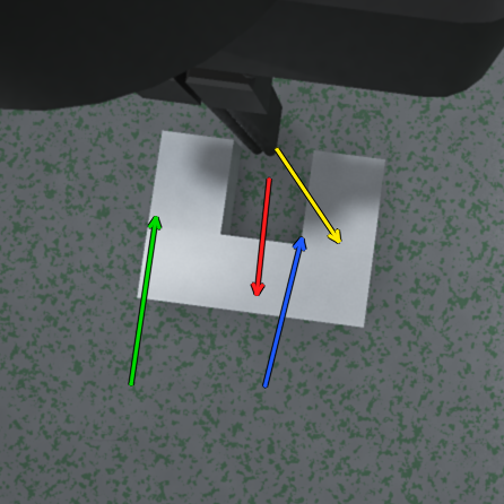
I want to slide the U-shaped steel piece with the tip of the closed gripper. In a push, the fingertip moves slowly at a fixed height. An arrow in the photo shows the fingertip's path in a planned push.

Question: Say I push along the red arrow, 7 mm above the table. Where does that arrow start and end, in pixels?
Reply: From (269, 179) to (256, 293)

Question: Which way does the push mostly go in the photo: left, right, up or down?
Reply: down

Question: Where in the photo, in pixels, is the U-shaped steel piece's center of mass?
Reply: (264, 238)

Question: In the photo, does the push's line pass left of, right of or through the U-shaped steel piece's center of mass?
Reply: Through it

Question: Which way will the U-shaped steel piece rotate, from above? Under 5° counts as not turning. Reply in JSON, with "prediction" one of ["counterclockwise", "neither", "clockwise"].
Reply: {"prediction": "neither"}
